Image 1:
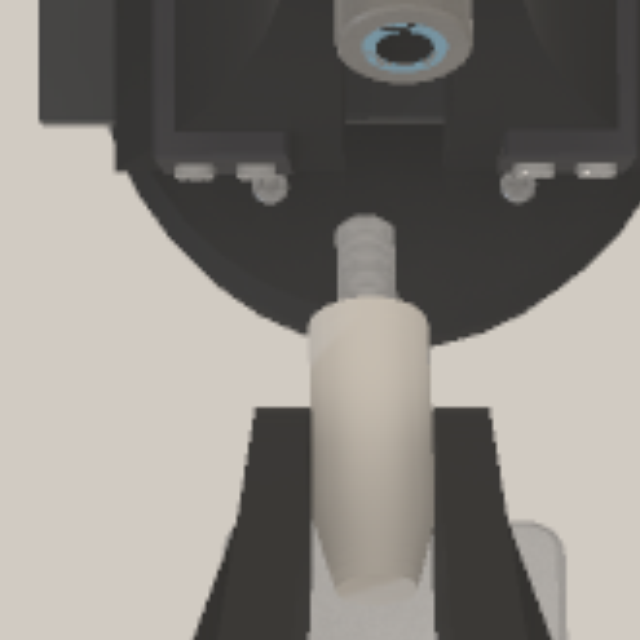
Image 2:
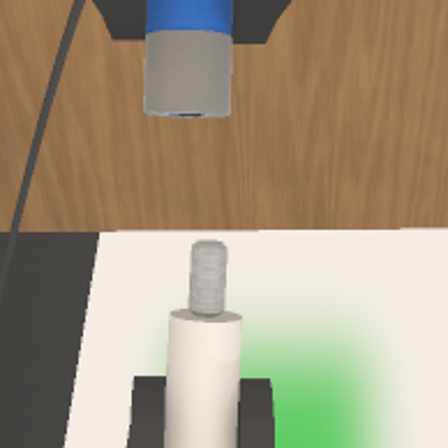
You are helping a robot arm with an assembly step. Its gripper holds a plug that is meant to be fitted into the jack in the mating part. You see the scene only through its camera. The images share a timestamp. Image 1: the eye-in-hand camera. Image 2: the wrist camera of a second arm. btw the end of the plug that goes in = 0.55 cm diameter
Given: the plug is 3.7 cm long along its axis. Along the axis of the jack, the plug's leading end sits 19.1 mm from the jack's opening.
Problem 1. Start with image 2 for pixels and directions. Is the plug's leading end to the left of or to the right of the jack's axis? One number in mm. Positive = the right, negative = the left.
4
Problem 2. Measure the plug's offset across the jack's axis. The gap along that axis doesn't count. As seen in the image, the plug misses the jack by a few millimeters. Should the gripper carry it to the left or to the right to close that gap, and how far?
To the left, 4 mm
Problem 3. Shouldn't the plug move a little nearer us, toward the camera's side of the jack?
No
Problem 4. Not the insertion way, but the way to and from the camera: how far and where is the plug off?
1 mm too close to the camera
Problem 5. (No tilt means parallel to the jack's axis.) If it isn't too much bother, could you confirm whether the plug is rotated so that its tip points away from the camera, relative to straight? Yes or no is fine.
No
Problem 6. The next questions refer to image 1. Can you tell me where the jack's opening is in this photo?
(404, 47)
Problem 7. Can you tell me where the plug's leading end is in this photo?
(364, 225)
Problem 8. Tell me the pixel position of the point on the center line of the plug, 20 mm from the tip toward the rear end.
(371, 413)
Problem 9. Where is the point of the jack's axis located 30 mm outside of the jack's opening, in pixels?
(408, 320)
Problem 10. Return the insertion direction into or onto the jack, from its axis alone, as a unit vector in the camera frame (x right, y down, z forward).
[-0.01, -0.91, 0.42]
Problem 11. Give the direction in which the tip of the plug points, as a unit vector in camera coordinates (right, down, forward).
[-0.03, -0.89, 0.46]
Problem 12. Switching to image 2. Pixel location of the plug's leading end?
(209, 241)
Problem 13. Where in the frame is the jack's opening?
(186, 114)
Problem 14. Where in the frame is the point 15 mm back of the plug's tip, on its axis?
(204, 342)
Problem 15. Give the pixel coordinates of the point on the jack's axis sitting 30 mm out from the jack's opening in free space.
(181, 312)
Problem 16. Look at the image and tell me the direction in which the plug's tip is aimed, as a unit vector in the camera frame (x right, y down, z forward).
[0.05, -1.00, 0.03]
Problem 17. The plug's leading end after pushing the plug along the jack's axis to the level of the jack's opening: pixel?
(213, 114)
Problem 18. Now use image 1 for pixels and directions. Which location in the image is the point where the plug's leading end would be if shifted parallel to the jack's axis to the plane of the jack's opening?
(363, 56)
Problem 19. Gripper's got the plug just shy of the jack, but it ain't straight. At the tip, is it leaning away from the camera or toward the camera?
Away
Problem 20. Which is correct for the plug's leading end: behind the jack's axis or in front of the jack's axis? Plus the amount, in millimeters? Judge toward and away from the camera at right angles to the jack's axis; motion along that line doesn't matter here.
Behind, 1 mm
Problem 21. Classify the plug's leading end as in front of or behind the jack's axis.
Behind
